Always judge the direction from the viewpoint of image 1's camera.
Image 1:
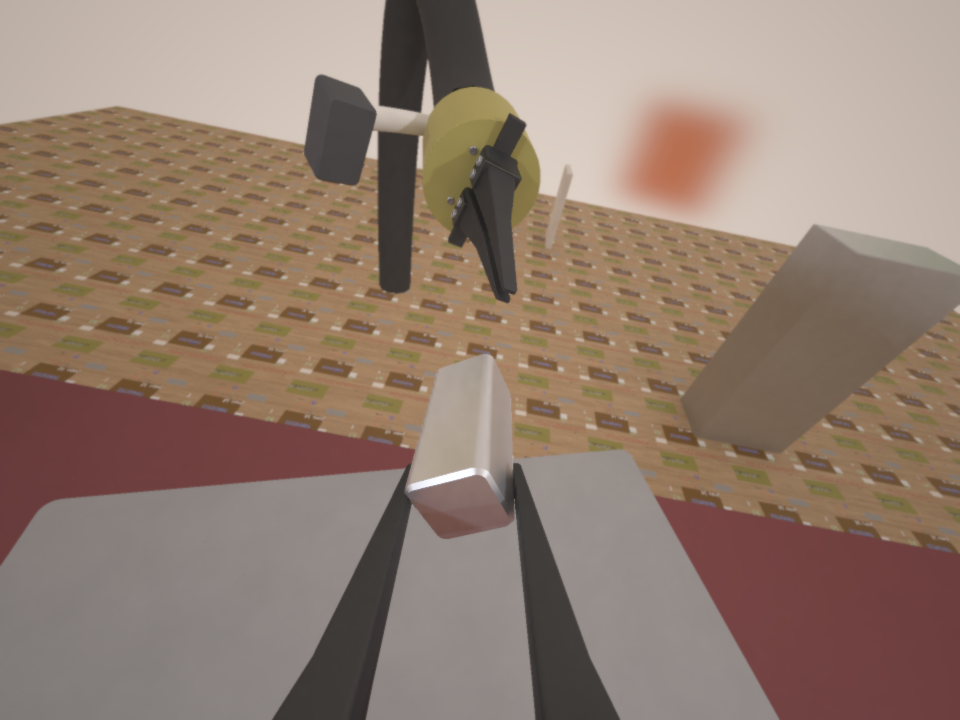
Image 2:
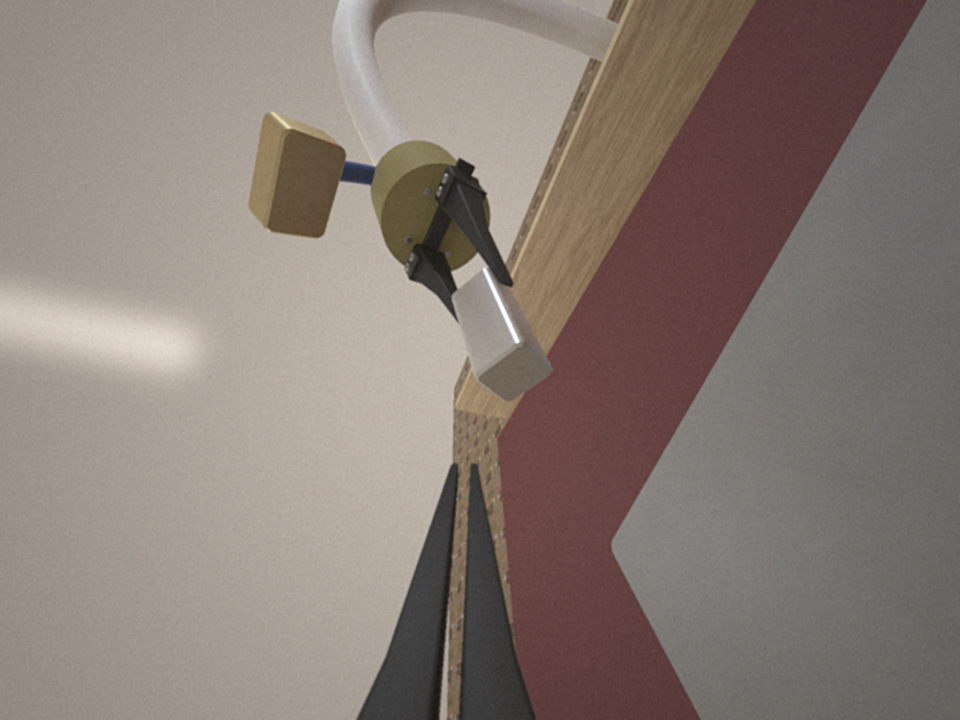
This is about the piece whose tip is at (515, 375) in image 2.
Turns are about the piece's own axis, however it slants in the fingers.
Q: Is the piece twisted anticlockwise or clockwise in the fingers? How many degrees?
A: Anticlockwise, 23°
